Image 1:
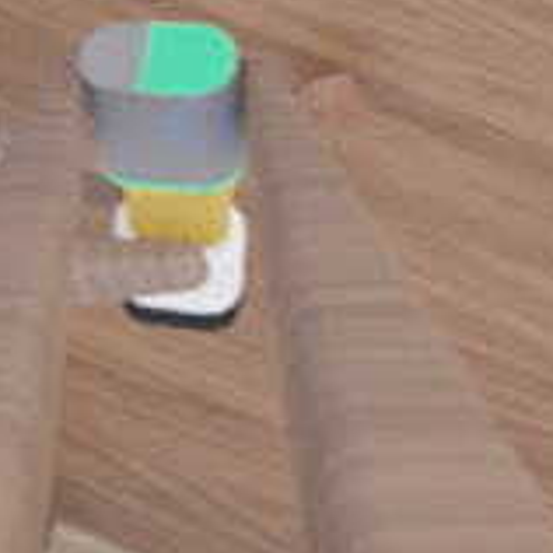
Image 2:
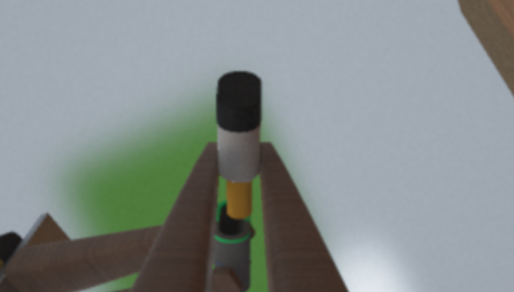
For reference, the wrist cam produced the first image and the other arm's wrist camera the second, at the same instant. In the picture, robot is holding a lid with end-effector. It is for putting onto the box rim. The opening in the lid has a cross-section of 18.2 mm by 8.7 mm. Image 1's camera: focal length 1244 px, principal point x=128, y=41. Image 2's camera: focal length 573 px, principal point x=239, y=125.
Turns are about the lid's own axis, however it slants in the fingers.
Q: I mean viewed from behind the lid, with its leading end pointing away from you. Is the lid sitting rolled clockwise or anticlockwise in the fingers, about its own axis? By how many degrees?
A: 9.8 deg clockwise
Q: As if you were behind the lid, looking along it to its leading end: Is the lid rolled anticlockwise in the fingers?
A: no
